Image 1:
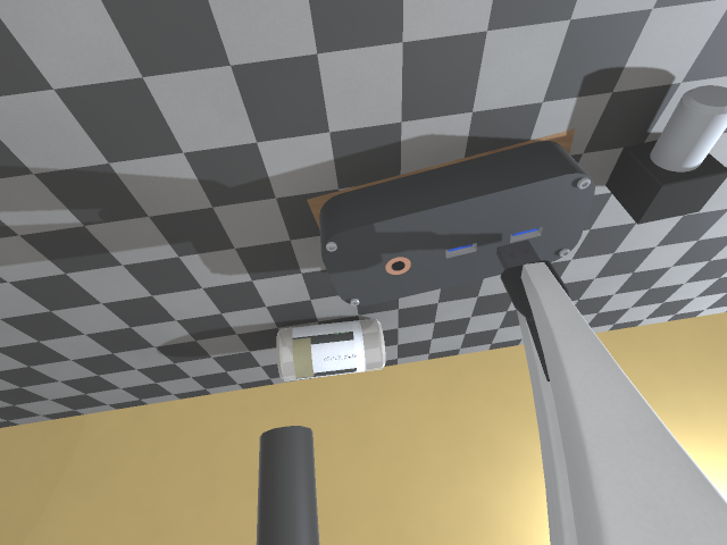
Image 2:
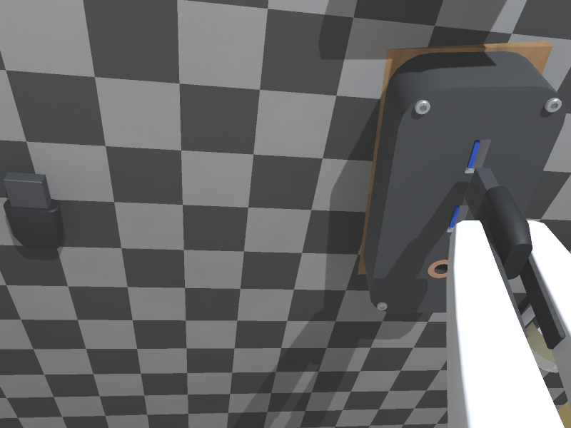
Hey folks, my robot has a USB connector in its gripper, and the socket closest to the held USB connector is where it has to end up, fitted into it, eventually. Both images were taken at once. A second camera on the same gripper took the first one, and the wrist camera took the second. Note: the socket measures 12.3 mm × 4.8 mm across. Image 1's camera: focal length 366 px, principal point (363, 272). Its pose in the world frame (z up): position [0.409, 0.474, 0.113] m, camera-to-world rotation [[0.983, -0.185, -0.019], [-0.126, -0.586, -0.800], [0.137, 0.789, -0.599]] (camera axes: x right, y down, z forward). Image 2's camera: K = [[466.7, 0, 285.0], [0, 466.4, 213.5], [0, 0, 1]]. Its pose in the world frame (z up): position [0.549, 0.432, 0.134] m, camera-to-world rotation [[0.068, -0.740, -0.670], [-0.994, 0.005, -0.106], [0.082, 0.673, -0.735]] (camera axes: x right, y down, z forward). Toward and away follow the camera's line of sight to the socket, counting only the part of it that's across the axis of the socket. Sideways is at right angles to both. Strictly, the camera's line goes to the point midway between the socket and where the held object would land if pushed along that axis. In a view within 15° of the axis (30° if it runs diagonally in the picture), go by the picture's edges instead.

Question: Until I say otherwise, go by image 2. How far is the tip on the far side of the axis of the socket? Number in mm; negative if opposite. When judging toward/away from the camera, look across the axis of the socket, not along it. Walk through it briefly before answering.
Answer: Image 2: tip at (476, 183), socket at (477, 156)
Image 1: tip at (512, 247), socket at (526, 235)
Let g be the gap along the axis, d the offset away from image 2's camera, and s the offset to the right in image 2
s ≈ -3.5 mm
In image 2 it looks 7.1 mm out along the axis: 0.66 g + 0.75 d + 0.01 s = 7.1
In image 1 it looks -6.5 mm across the axis (right is positive): -0.99 d + 0.14 s = -6.5
Solving: g = 3.9 mm, d = 6.1 mm
Answer: 6.1

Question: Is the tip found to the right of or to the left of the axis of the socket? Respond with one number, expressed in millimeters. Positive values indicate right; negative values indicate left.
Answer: -3.5

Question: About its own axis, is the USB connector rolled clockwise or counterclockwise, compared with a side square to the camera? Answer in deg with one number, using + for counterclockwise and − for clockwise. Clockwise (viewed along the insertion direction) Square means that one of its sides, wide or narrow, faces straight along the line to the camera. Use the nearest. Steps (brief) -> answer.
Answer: Across its tip, its midline runs from (469, 183) to (484, 183)
Square to the camera, that would run from (469, 186) to (484, 180)
So it's rolled about 33° clockwise
Answer: -33
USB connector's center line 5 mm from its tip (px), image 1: (517, 256)
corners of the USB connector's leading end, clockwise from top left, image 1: (496, 246), (528, 239), (526, 247), (496, 254)
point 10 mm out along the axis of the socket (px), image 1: (537, 253)
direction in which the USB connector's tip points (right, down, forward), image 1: [-0.12, -0.74, 0.66]
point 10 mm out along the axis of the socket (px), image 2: (488, 177)
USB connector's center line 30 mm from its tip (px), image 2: (512, 256)
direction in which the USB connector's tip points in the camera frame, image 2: [0.00, -0.67, 0.74]
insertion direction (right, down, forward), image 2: [0.00, -0.68, 0.74]
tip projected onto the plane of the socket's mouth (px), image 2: (473, 175)
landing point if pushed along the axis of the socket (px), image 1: (508, 240)
